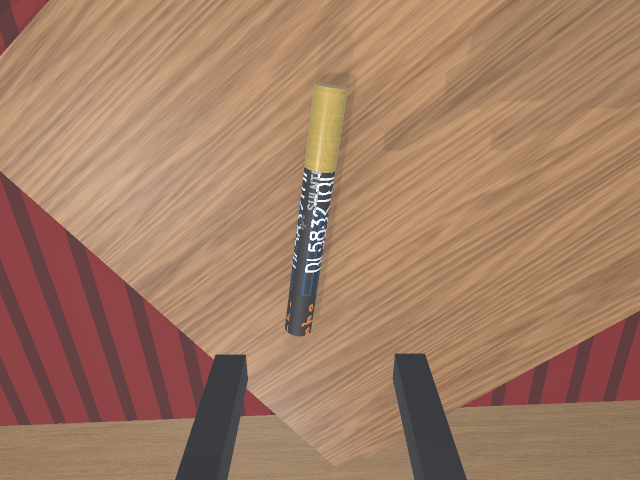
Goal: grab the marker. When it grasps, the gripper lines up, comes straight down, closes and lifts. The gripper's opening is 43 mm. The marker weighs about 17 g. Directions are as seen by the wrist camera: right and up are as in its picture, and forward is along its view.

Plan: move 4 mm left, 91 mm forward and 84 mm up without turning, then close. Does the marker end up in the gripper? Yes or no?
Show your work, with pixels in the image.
Open fingertips: (270, 145) and (355, 144)
Their height above the table: 6 mm
Way in: clear.
The fingers overlap it by 11 mm from their tips.
Width at the pads: 16 mm
Once gripped, the pads press on it about 5° from head-on.
Weight: about 17 g
Center of mass: (312, 221), 41 mm horizontally from the middle of where it's gripped
The pads can hold that.
Answer: Yes

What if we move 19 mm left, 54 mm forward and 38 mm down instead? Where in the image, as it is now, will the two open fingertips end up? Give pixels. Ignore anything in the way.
(224, 418) and (327, 417)
